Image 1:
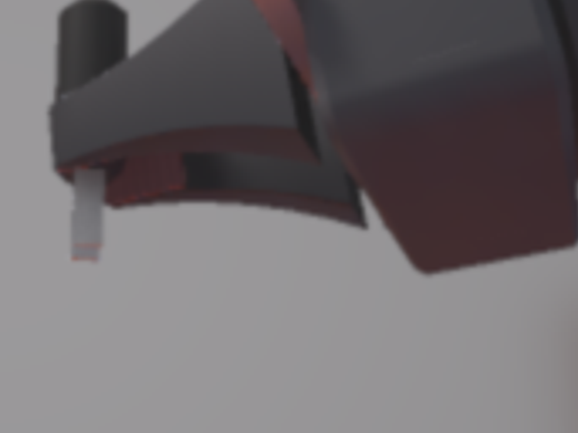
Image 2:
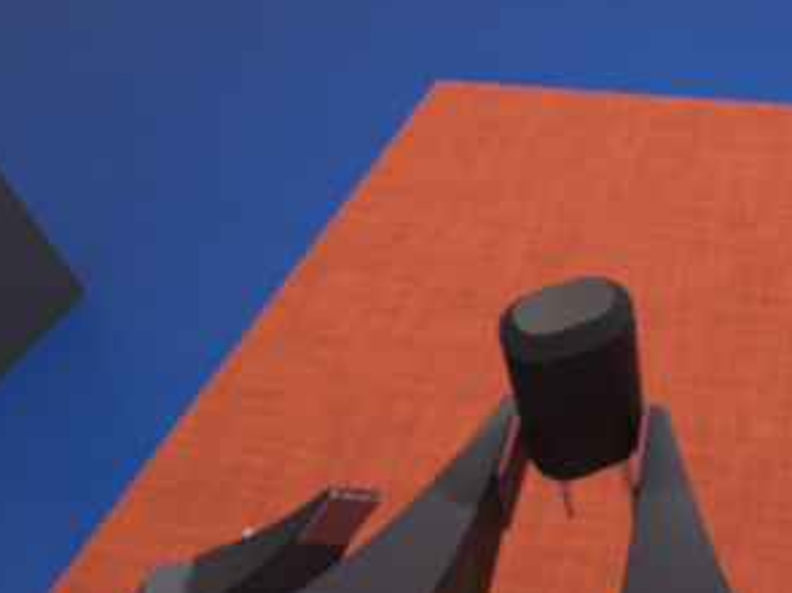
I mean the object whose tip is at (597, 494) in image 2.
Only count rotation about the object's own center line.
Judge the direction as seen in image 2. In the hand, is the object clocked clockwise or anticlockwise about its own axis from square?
Anticlockwise
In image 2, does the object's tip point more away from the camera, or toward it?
Away
